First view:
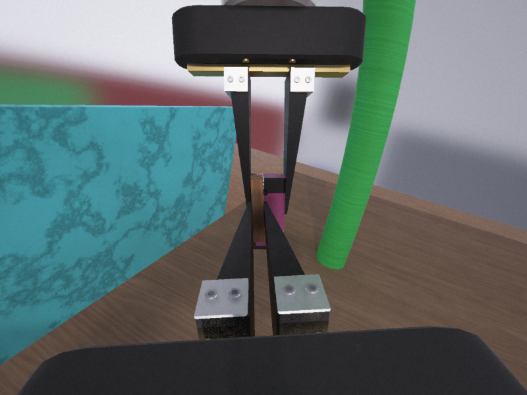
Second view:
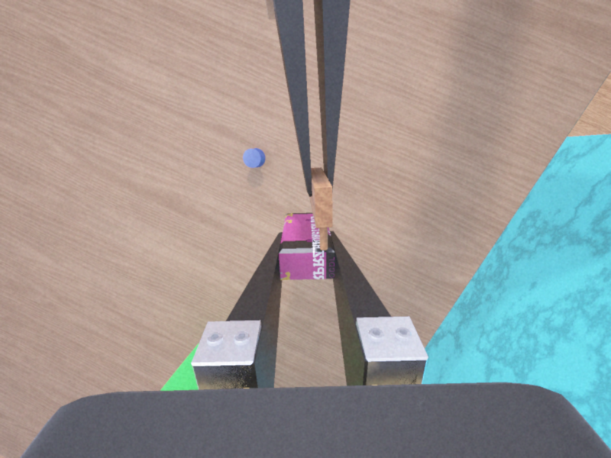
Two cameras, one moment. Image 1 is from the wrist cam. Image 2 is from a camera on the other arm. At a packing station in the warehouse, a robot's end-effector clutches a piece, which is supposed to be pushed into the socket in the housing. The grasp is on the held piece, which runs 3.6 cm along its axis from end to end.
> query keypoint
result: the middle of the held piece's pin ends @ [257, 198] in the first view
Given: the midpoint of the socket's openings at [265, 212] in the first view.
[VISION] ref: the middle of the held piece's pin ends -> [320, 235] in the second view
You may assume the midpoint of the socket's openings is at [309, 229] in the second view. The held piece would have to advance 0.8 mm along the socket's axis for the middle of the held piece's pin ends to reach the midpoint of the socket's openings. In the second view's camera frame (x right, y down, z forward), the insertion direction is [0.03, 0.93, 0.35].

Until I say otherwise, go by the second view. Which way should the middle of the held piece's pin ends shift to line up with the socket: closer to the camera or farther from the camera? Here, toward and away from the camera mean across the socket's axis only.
Farther
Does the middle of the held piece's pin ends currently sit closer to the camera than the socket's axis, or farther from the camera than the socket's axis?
Closer
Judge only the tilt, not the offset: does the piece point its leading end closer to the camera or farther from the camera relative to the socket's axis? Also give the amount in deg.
2 deg farther
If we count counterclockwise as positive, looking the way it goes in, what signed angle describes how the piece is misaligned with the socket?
2°
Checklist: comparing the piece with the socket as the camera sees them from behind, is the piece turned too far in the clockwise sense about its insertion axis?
No
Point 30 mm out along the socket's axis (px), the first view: [265, 227]
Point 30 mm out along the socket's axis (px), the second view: [308, 182]
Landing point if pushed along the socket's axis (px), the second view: [320, 236]
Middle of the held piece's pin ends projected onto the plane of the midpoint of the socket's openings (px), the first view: [257, 198]
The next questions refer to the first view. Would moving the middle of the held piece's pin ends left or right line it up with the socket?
Right
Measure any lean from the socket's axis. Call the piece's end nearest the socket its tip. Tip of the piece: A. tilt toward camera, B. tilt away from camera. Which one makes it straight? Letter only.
A
